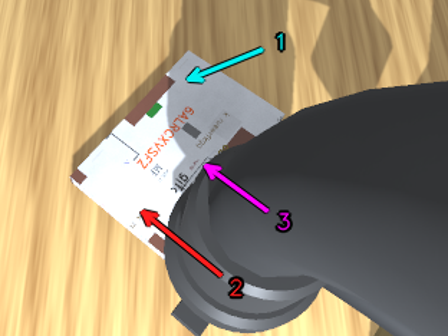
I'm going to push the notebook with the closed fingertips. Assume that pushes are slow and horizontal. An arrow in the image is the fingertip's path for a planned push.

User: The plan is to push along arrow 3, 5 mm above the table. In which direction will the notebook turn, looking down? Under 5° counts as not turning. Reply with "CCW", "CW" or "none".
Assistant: none
